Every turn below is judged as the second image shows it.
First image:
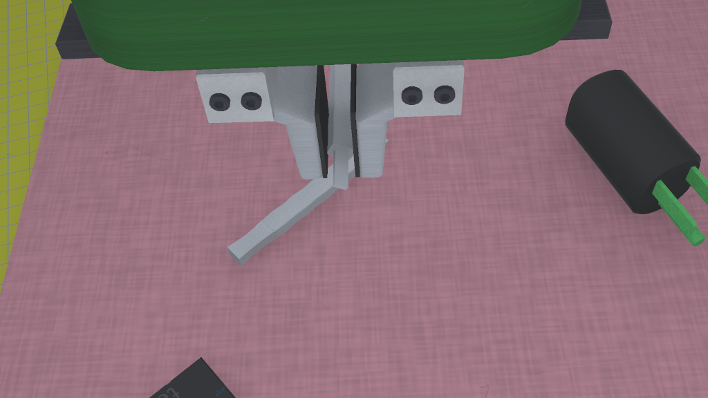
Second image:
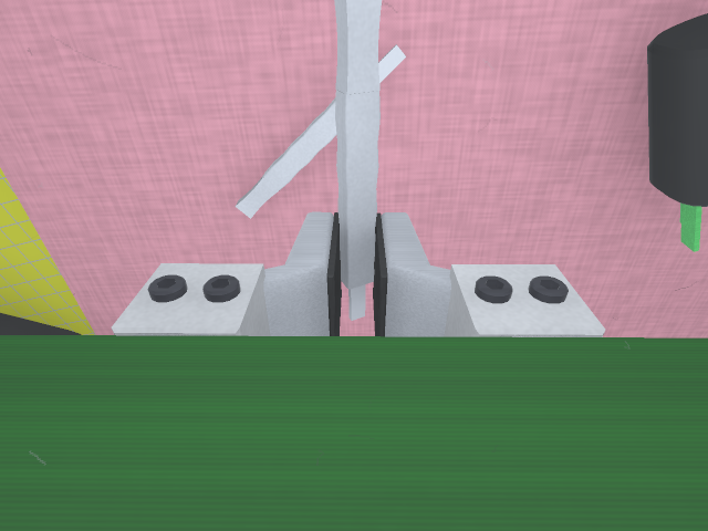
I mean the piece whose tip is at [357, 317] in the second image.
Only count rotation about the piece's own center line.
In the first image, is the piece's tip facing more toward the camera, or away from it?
Toward
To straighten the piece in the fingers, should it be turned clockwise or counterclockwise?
Clockwise
